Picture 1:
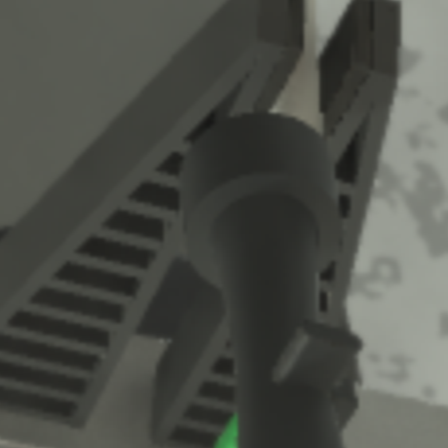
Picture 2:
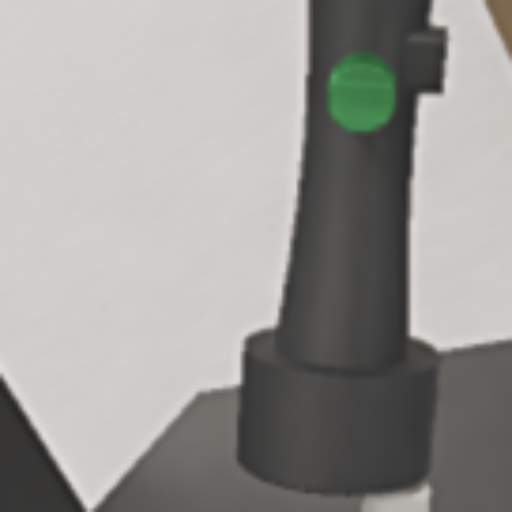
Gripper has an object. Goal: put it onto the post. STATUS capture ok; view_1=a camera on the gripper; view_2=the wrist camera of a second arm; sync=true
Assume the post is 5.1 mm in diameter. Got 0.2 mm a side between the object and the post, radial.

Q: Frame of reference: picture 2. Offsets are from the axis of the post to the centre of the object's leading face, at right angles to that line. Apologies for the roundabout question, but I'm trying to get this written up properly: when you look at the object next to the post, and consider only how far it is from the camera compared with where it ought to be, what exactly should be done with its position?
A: Move it closer to the camera
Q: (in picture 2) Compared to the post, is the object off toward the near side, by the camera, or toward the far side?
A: Toward the far side, 1.1 mm.
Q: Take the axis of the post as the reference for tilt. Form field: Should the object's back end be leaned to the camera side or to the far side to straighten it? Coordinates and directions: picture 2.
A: The back end should be leaned 6° to the camera side.
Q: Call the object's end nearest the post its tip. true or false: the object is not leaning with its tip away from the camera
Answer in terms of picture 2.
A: true
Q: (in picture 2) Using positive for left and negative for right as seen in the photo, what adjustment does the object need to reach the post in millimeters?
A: -5.2 mm
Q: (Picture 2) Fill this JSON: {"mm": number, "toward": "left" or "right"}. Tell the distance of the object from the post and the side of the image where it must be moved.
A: {"mm": 5.2, "toward": "right"}
